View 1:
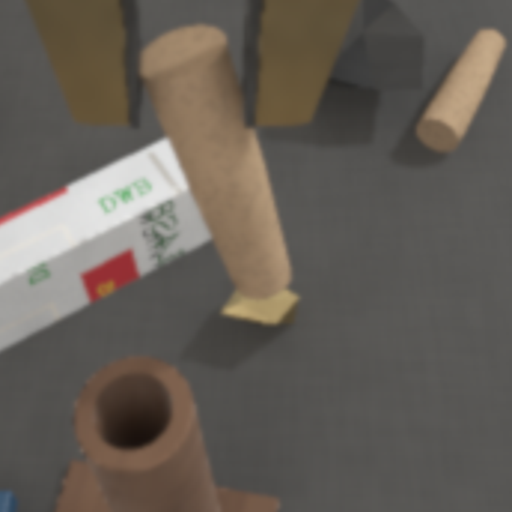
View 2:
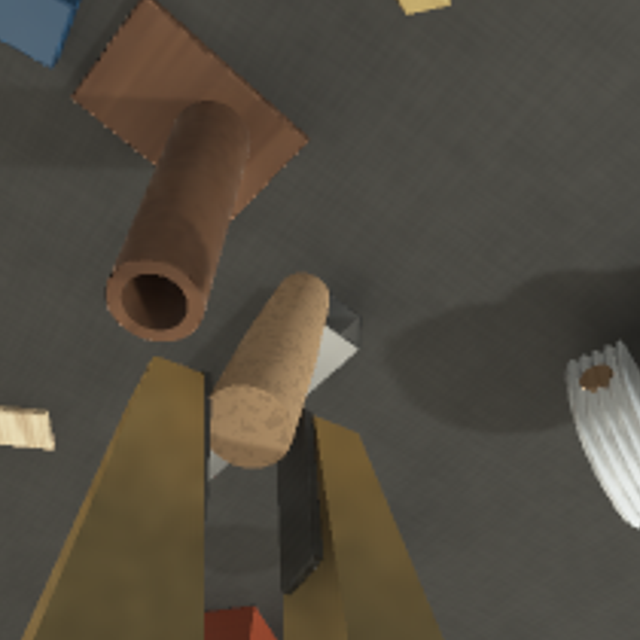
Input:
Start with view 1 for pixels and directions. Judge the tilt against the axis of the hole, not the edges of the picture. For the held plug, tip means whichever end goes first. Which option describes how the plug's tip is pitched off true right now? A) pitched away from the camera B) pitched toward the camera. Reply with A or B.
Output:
B
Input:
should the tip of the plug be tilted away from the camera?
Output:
yes
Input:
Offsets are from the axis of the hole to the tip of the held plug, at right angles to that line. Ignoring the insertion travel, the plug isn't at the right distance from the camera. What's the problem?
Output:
It's too far from the camera.
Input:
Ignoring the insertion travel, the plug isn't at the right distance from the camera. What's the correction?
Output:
Bring it closer to the camera.
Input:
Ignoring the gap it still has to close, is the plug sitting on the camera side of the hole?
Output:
No
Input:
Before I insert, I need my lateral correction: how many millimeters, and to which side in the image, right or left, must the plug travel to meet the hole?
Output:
24.9 mm, left
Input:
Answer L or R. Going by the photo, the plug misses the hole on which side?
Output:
R
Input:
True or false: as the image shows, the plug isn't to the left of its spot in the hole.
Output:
True
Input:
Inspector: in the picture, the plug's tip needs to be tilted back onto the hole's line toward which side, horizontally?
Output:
Left
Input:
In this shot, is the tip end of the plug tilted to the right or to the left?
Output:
It's tilted to the right.
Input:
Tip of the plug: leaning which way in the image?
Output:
Right
